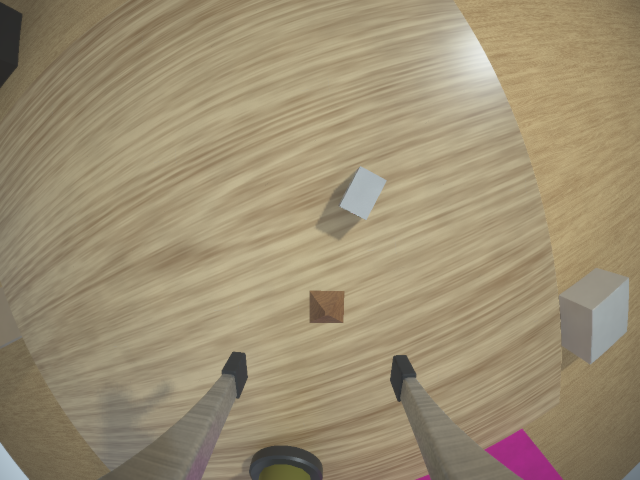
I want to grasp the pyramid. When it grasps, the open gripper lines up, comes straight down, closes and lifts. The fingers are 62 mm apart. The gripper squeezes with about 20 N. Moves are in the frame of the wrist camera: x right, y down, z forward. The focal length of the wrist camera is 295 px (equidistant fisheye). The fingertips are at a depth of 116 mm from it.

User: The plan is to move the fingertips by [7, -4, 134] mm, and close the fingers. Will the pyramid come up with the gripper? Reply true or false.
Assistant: false

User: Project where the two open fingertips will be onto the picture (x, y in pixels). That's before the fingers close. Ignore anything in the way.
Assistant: [291, 297] and [363, 298]

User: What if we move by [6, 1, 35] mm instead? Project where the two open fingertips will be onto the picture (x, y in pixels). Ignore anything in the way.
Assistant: [272, 341] and [386, 342]

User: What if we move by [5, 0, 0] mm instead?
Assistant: [257, 366] and [401, 367]
